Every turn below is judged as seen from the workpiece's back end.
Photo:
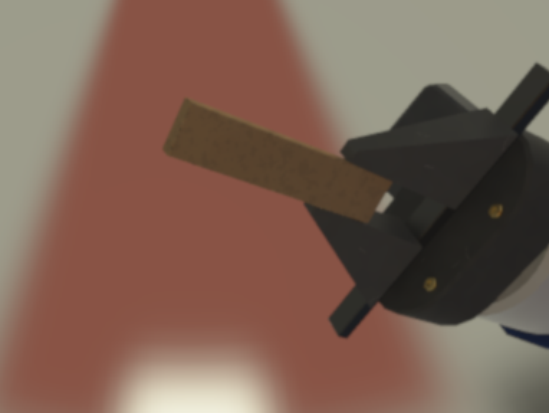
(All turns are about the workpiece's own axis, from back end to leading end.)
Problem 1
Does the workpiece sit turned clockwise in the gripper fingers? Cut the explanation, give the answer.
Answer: Yes

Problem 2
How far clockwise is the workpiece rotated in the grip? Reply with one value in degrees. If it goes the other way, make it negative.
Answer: 10
